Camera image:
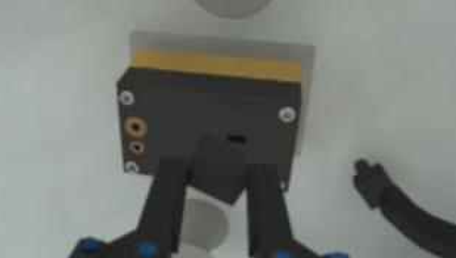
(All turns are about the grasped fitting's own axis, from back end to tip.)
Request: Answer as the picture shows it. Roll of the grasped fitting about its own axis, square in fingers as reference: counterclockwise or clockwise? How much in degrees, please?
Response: Clockwise, 25 degrees
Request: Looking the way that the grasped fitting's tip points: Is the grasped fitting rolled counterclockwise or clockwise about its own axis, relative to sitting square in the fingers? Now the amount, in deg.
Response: Clockwise, 25 degrees
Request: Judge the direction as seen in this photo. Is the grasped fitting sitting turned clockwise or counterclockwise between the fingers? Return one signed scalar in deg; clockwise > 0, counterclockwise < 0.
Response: 25
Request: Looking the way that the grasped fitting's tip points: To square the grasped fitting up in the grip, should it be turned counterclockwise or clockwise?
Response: Counterclockwise
